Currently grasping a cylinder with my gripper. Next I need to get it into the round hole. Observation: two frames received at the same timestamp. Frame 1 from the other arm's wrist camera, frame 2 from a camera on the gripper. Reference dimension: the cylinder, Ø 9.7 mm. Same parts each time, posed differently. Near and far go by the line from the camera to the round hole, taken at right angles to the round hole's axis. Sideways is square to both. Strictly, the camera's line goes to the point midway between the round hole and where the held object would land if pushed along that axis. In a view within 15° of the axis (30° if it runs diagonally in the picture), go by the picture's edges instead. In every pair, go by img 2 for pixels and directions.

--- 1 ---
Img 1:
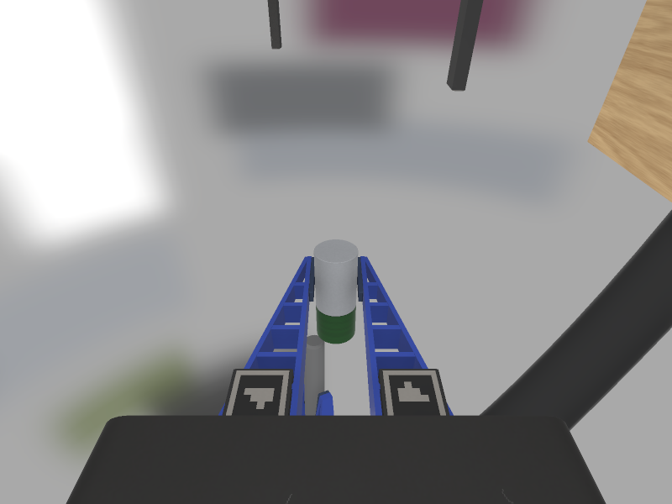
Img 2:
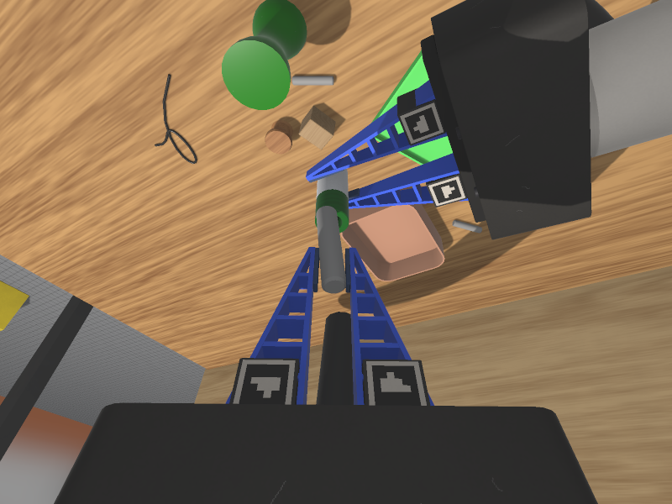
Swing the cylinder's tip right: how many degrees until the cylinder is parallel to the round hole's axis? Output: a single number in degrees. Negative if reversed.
5
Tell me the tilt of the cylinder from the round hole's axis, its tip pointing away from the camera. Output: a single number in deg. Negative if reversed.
4
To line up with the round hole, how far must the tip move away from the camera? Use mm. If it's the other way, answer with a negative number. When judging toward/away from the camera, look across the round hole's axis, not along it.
9.7
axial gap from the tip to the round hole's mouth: 4.0 mm

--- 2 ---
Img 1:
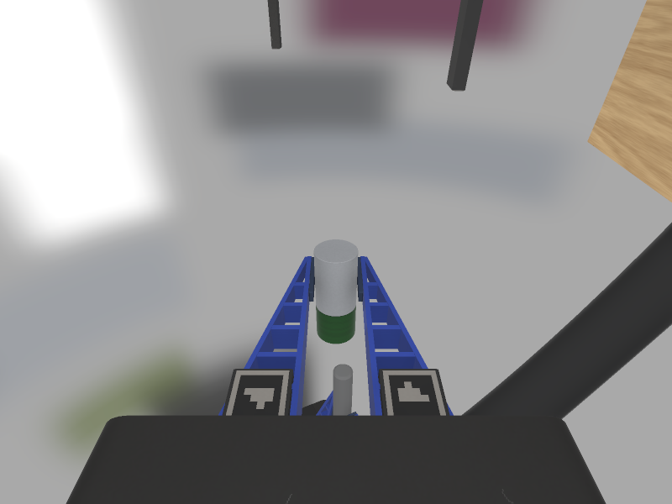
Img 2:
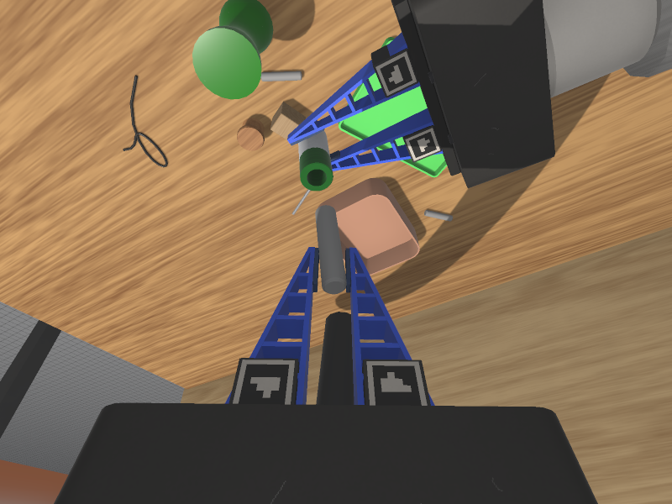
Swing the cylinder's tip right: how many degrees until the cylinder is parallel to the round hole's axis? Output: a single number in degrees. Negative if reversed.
0
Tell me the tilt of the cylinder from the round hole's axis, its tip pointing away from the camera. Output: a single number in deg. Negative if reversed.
0
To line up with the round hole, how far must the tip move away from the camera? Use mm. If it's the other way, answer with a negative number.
-2.8
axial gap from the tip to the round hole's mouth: 25.5 mm

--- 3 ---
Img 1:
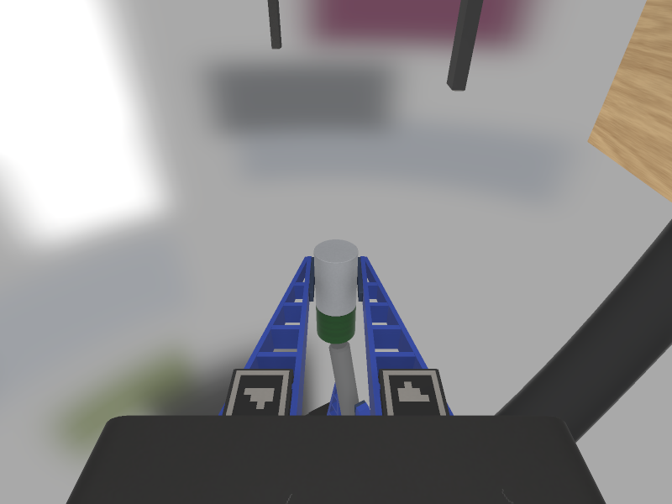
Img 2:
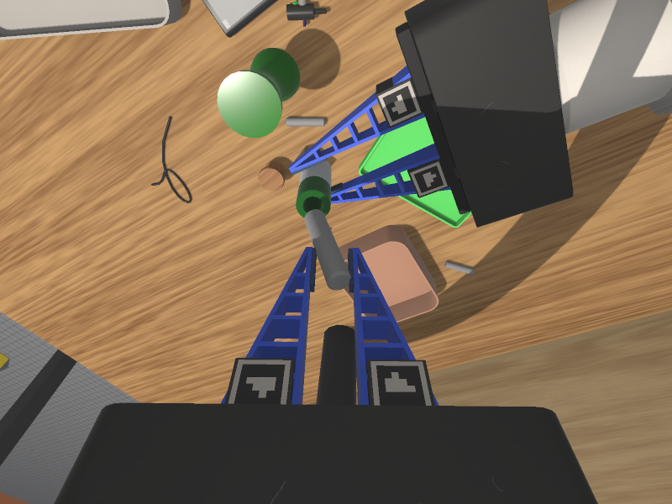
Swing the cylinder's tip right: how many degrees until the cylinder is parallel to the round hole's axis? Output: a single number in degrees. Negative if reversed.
15
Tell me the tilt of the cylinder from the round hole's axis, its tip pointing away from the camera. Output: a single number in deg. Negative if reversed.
-1
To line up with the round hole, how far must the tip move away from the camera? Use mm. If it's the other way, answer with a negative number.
-1.0
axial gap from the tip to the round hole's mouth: 8.5 mm

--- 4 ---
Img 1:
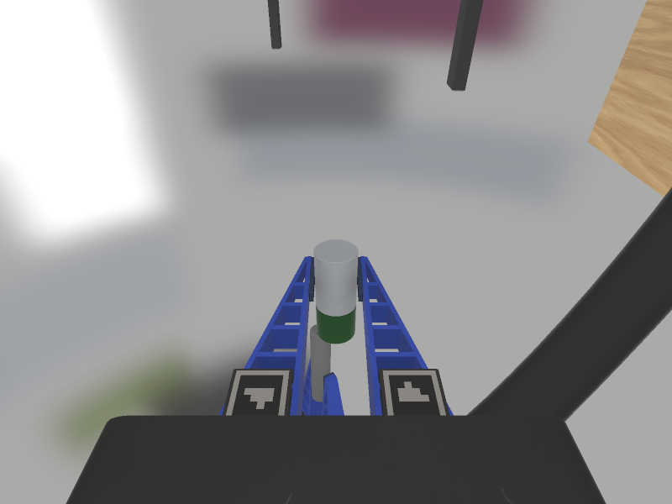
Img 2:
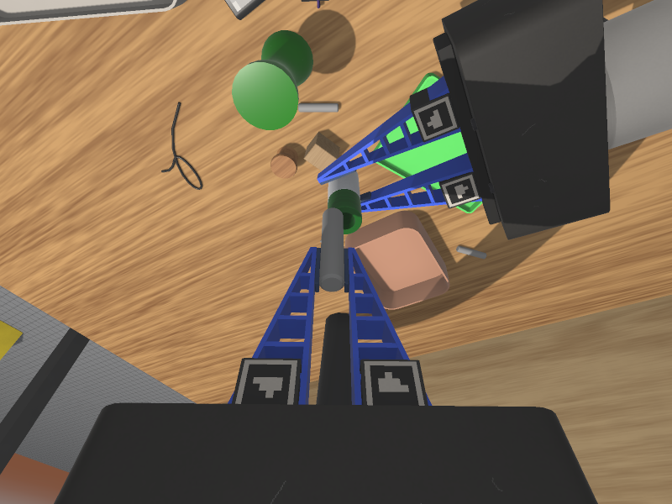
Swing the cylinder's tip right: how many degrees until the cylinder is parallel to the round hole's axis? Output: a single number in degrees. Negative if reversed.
0
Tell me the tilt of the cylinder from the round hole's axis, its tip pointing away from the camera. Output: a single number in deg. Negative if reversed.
1
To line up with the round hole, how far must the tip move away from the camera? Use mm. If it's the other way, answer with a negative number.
5.1
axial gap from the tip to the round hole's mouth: 2.1 mm

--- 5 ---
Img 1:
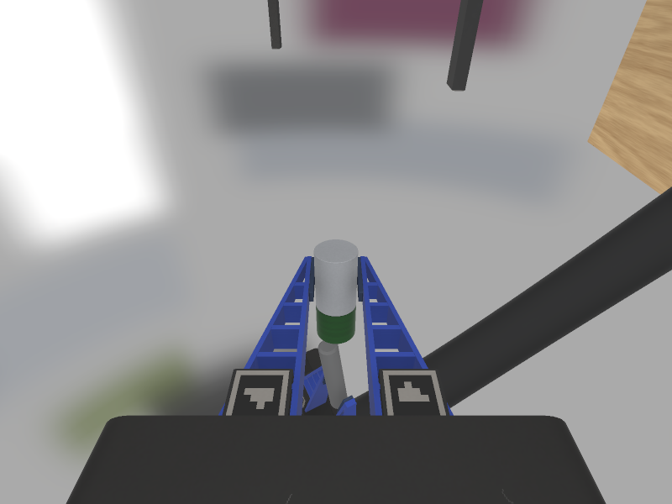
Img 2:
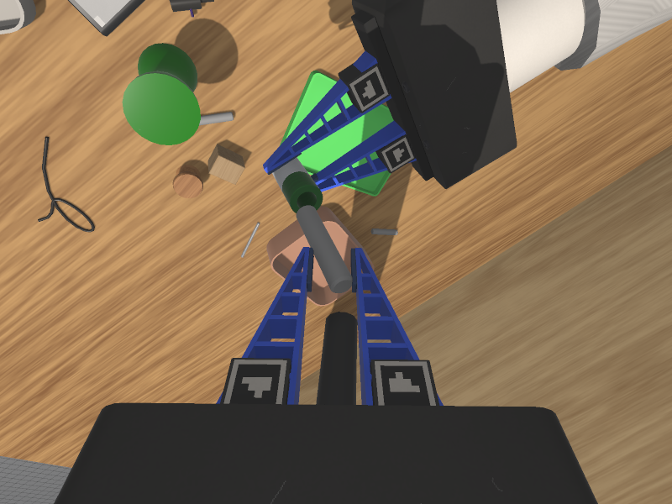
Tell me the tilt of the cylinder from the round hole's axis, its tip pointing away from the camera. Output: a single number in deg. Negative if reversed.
-7
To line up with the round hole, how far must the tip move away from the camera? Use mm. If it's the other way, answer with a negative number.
3.6
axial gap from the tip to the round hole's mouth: 12.8 mm

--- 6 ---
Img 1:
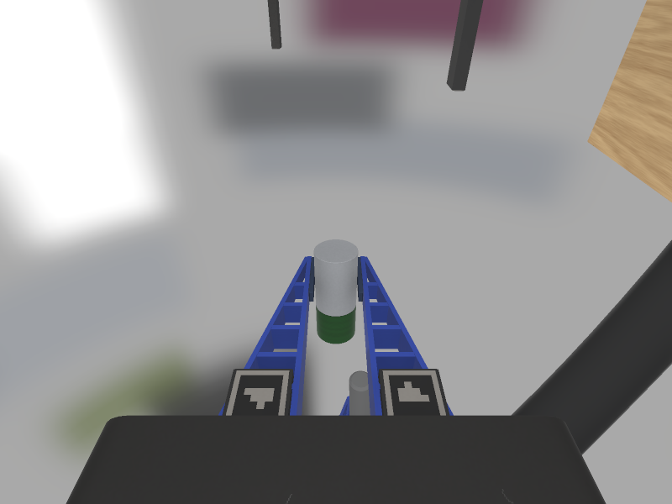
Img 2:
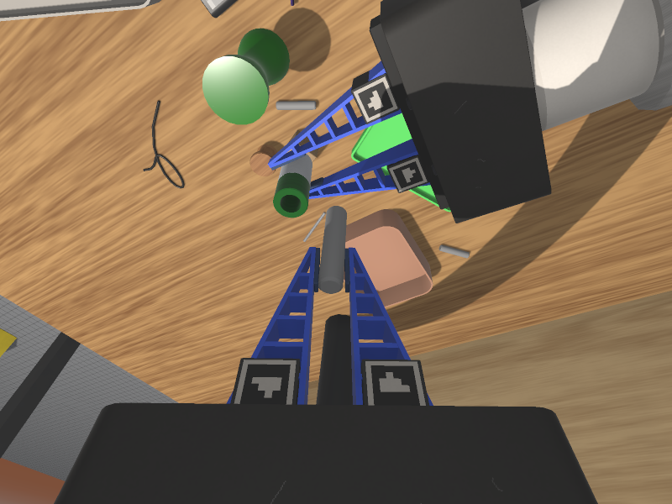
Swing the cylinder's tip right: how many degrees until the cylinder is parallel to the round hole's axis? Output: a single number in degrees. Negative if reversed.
-3
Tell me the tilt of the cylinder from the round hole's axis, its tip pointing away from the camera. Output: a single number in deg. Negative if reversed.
-4
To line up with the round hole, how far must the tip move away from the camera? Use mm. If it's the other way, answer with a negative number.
2.7
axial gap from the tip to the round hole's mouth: 8.1 mm
